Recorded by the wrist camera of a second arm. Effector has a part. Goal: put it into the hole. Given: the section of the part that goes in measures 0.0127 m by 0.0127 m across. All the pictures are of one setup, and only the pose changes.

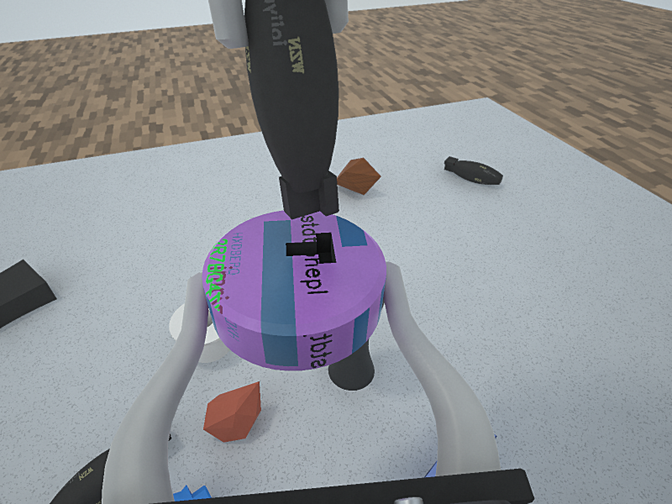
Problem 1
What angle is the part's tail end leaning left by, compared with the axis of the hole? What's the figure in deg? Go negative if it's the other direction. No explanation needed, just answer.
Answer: +5

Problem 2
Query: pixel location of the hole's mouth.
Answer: (309, 248)

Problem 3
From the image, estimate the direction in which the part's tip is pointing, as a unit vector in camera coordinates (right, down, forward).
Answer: [0.09, 0.84, 0.54]

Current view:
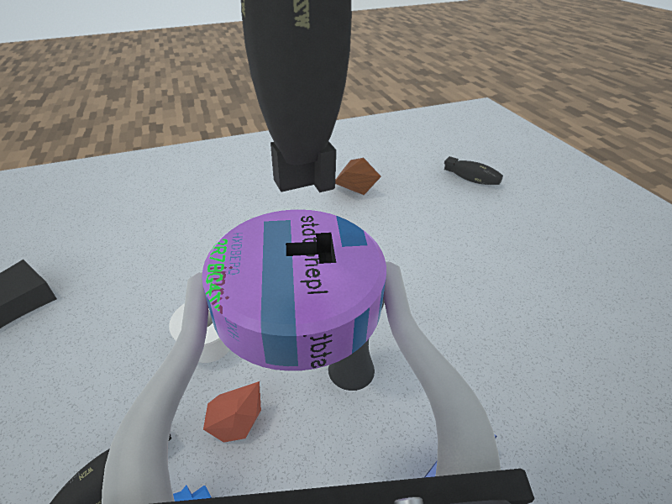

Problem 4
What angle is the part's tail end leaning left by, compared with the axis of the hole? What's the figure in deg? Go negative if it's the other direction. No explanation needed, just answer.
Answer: 0

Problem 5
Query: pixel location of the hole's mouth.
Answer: (309, 248)

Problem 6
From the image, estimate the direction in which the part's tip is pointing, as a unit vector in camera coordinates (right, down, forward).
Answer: [-0.01, 0.73, 0.68]

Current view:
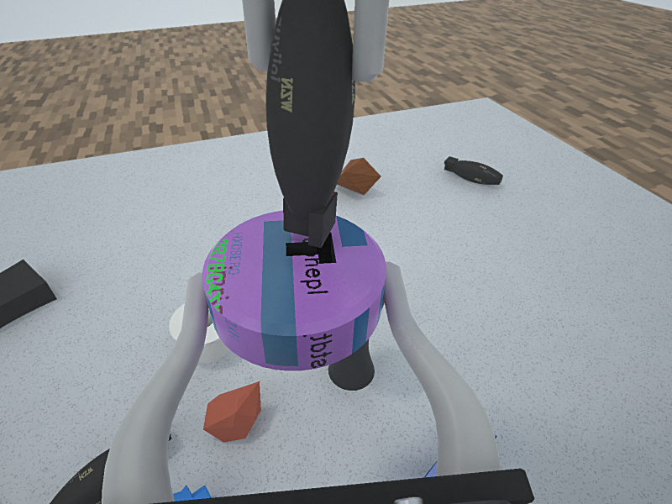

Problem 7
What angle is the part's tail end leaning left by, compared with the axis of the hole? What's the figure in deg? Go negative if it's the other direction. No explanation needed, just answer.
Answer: -3

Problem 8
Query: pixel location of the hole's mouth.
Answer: (309, 248)

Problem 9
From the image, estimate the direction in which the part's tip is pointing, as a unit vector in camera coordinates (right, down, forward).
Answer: [-0.05, 0.79, 0.61]

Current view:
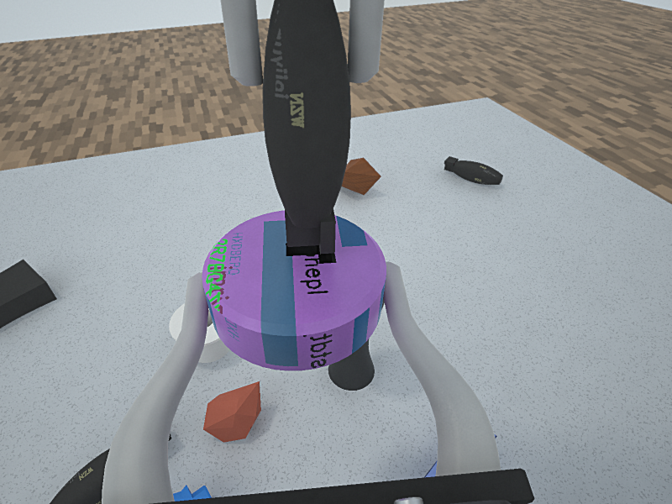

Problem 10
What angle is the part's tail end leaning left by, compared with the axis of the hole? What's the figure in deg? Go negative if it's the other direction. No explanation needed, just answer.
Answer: 0

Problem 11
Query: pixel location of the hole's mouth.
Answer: (309, 248)

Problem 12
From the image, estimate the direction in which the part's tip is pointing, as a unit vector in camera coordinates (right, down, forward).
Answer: [0.00, 0.76, 0.65]
